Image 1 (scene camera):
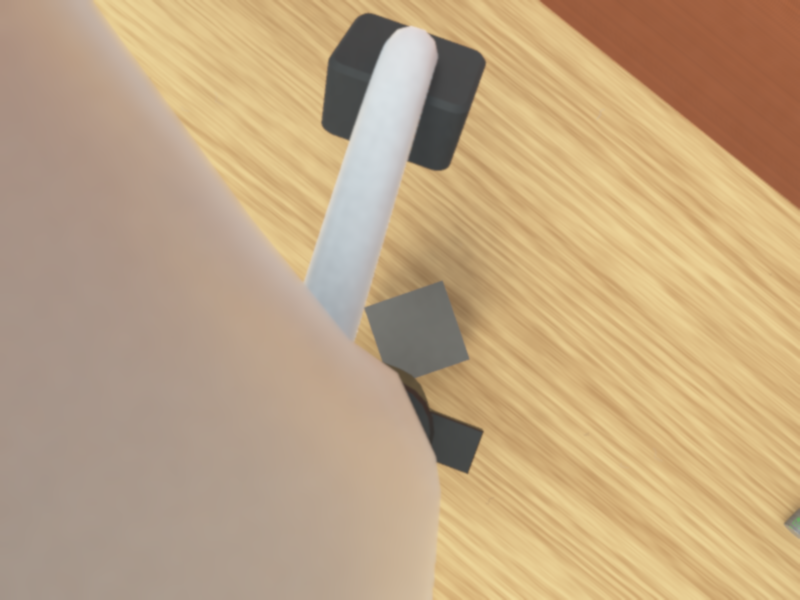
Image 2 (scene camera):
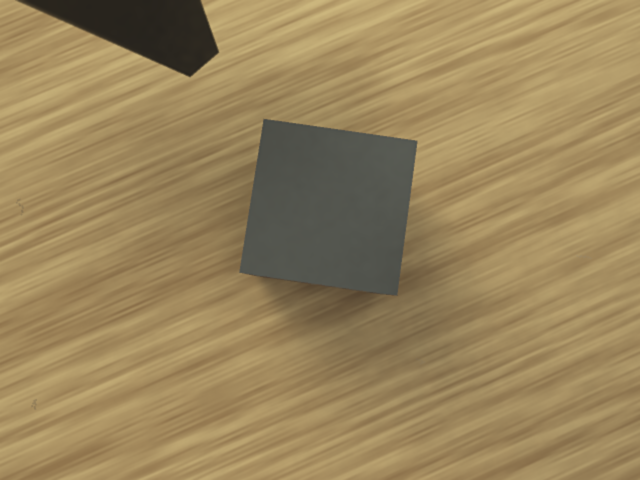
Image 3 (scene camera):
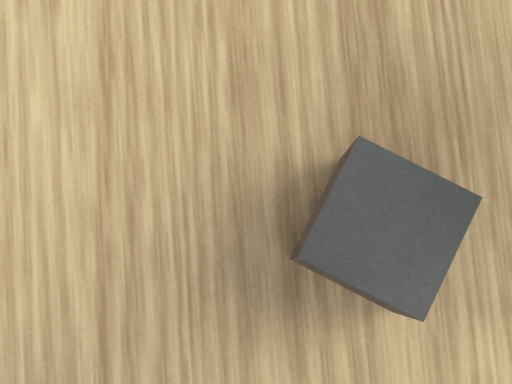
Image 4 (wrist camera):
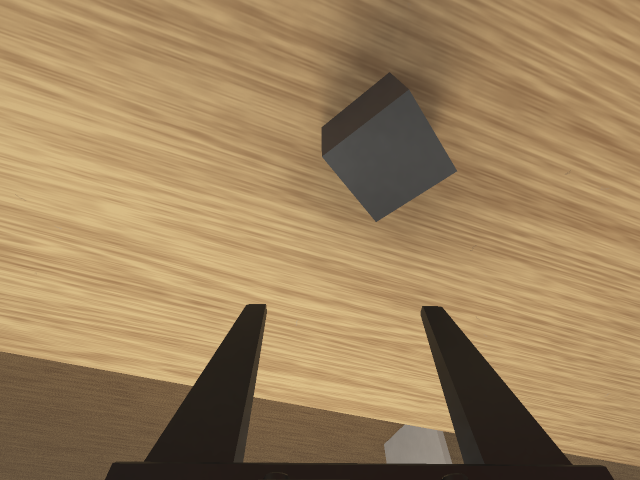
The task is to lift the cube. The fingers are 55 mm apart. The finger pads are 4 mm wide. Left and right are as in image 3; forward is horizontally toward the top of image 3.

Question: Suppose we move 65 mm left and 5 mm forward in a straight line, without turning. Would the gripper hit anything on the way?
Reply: No.
